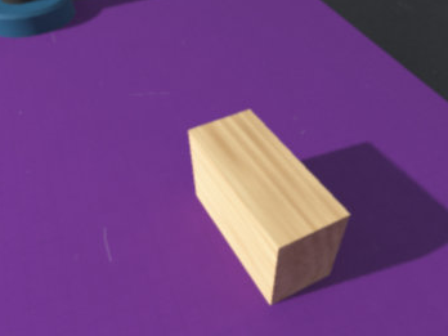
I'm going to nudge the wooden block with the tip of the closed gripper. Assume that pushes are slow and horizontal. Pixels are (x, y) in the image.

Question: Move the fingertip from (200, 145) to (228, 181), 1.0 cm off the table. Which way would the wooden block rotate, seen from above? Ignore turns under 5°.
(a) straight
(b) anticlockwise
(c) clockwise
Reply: a
